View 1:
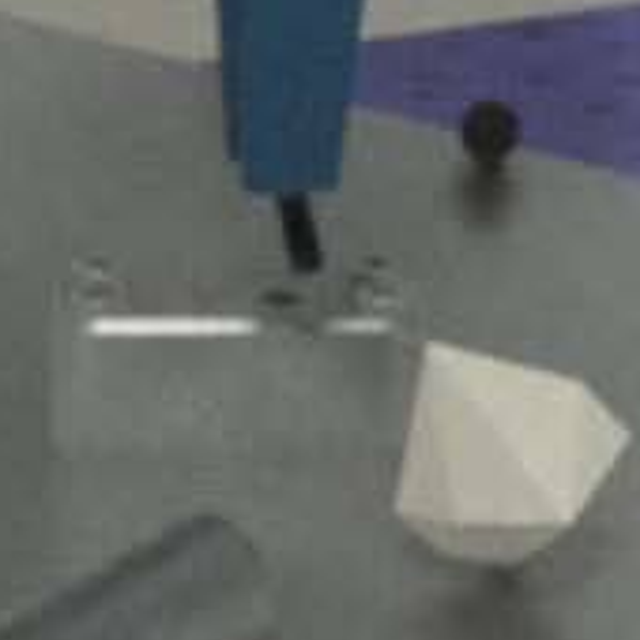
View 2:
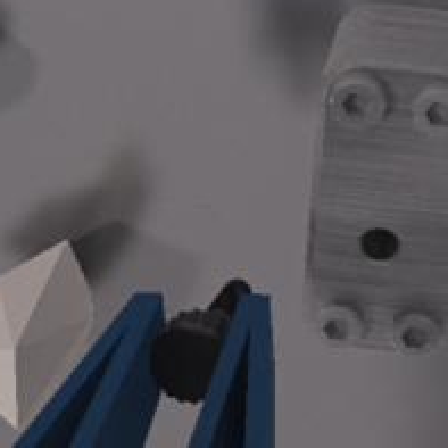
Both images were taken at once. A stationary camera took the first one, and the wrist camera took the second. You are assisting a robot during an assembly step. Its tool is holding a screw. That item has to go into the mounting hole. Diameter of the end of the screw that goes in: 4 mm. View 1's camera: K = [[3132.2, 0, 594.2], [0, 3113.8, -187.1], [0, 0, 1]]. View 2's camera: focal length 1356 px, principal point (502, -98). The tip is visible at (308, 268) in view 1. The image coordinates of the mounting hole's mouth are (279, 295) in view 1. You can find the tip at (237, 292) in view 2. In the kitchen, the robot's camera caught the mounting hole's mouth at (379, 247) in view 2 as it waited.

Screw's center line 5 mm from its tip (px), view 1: (299, 230)
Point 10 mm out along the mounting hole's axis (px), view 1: (281, 218)
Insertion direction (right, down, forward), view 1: [-0.05, 0.98, 0.19]
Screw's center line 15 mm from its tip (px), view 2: (203, 343)
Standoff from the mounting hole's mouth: 9 mm
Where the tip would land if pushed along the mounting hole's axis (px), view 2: (251, 248)
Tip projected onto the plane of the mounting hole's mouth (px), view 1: (306, 344)
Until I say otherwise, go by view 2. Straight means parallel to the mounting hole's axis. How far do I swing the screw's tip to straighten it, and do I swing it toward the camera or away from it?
13°, toward the camera
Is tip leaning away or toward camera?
away
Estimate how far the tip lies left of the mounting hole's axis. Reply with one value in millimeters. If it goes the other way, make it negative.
+16
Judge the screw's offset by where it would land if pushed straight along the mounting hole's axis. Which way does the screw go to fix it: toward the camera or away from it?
Toward the camera, 5 mm.
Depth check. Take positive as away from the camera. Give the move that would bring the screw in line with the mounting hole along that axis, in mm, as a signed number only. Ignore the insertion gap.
-5
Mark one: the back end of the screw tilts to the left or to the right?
left
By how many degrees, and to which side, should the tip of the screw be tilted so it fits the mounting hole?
7° to the left
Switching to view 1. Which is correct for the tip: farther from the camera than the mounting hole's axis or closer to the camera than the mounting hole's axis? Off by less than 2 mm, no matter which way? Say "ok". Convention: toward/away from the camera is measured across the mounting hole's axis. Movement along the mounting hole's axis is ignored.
Closer
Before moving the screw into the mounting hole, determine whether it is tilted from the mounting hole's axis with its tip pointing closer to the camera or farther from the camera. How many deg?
6° farther
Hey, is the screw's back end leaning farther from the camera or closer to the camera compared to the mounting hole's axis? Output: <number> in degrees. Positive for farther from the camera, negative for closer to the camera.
-6
